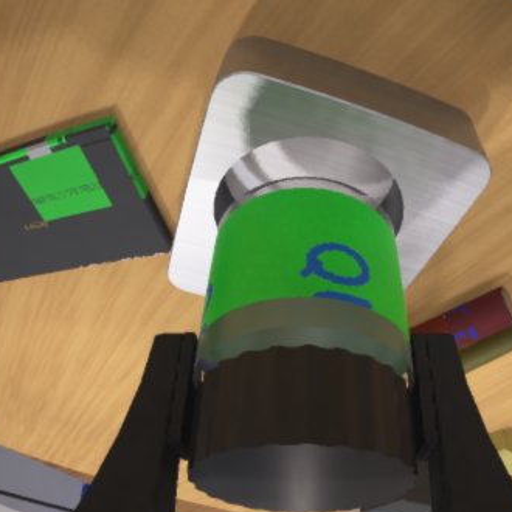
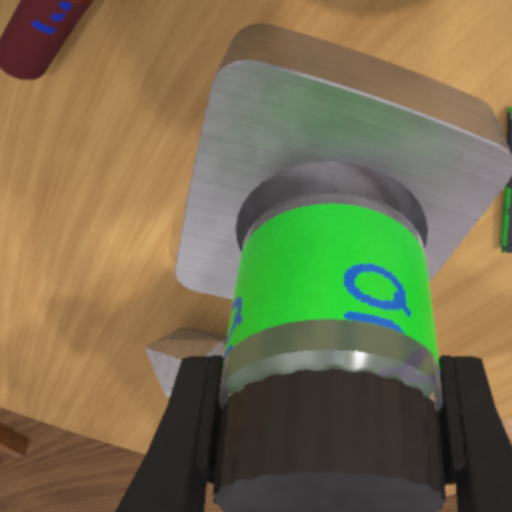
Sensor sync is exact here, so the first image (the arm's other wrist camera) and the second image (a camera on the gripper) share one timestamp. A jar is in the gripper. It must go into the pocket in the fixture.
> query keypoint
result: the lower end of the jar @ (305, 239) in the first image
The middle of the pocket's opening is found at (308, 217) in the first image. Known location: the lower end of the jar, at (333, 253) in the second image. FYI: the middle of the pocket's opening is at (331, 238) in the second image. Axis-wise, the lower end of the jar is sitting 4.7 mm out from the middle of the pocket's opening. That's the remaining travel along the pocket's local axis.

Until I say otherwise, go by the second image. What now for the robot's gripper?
It's lined up and straight, so guide it straight in.

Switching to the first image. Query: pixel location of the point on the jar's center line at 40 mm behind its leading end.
(302, 461)

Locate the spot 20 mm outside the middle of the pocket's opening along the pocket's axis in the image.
(306, 305)

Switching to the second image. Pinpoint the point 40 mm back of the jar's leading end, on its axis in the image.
(329, 483)

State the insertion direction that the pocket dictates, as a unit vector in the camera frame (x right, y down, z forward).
[0.00, -0.83, 0.56]

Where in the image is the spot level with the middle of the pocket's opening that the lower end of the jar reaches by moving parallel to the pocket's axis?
(333, 234)

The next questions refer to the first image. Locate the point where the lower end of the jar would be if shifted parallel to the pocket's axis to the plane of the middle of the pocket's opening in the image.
(306, 221)
